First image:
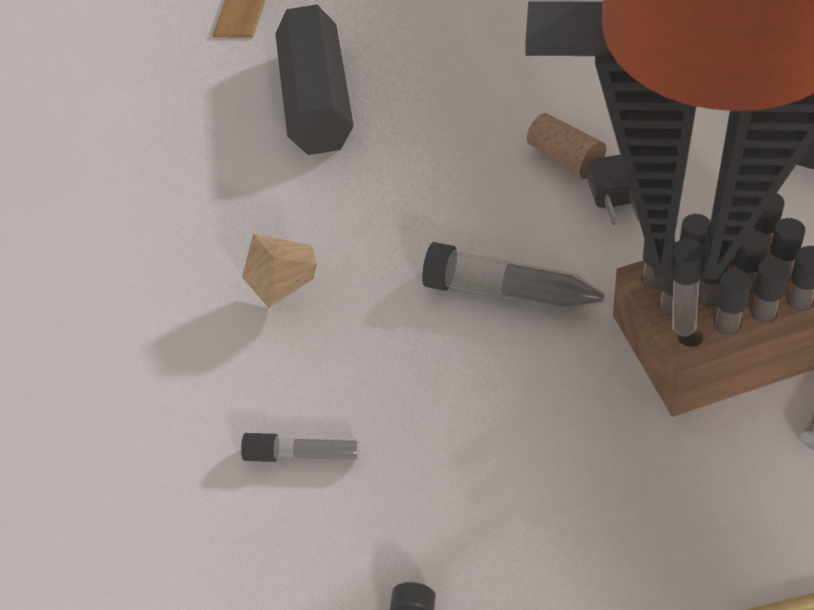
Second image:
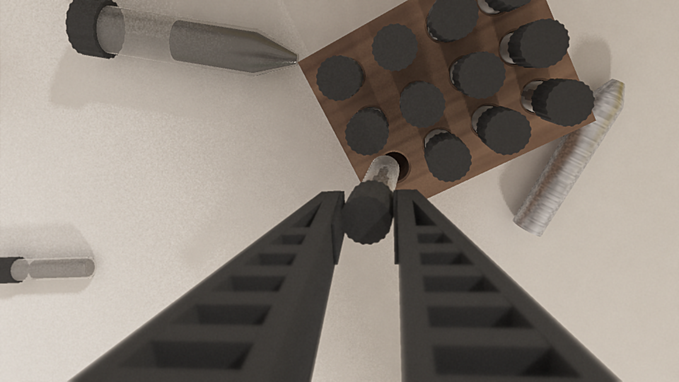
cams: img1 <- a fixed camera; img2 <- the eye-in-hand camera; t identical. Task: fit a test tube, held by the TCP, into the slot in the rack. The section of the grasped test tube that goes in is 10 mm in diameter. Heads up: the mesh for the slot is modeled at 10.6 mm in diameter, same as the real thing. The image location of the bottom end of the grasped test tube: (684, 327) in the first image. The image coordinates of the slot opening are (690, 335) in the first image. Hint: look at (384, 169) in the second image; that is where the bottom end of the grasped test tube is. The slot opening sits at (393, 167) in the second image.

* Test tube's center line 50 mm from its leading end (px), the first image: (687, 252)
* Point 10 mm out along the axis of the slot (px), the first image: (692, 321)
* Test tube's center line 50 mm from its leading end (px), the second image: (366, 219)
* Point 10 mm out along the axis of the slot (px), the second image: (393, 173)
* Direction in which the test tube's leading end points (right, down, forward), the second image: [0.18, -0.28, 0.94]
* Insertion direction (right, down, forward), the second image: [0.11, -0.25, 0.96]
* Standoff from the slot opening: 4.8 mm
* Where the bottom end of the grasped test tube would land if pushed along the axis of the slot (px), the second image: (385, 166)
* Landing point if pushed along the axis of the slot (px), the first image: (683, 334)
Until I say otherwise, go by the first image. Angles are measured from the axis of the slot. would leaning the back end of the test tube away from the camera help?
yes
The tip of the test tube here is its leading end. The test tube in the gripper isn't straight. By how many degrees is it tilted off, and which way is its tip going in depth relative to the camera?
2°, tip away from the camera
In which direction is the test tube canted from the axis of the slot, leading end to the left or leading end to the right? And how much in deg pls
Right, 4°
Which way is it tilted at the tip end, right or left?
right
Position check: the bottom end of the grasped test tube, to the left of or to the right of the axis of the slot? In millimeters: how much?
Left, 3.0 mm
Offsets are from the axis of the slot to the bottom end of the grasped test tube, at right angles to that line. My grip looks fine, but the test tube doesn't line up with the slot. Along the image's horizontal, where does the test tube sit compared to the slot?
To the left of it.
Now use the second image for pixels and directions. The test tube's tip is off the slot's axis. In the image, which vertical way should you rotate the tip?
Down
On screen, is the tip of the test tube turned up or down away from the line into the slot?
up
